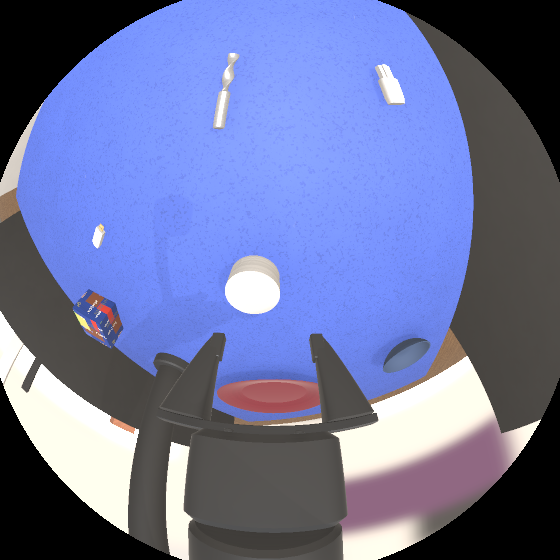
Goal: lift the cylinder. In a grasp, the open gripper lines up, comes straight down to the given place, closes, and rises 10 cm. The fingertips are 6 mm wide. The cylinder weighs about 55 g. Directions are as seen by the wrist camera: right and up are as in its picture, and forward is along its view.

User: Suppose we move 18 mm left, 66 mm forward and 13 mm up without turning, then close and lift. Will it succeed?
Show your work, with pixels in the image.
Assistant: Open fingertips: [226, 306] and [283, 307]
Their height above the table: 16 mm
Way in: clear.
The fingers overlap it by 13 mm from their tips.
They meet a corner or a slope.
That's too steep for friction to hold.
Answer: No.
